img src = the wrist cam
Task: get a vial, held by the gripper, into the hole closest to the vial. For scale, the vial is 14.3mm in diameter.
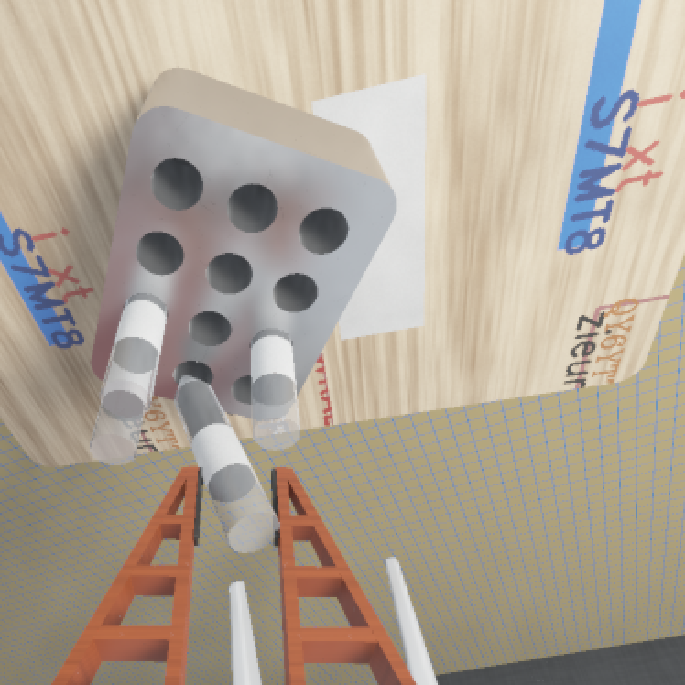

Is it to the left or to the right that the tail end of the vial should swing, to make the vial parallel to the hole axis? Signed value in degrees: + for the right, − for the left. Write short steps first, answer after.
Tip at [186, 379]
50 mm back along its center line: [223, 464]
If it were straight, that would be at [173, 488]
The difference has a component of 47.1 px to the right
At about 3.34 px/mm, that's 47.1 / 3.34 = 14.1 mm
Its tail end leans asin(14.1 / 50) = 16° that way, so its tip points to the left
So: -16

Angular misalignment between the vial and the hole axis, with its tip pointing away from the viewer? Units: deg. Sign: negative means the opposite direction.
11
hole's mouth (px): [193, 376]
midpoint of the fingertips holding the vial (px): [237, 472]
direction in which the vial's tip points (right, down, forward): [-0.30, -0.54, 0.79]
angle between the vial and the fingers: 19°
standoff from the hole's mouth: 2.0 mm
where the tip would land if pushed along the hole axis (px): [186, 375]
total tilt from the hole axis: 20°
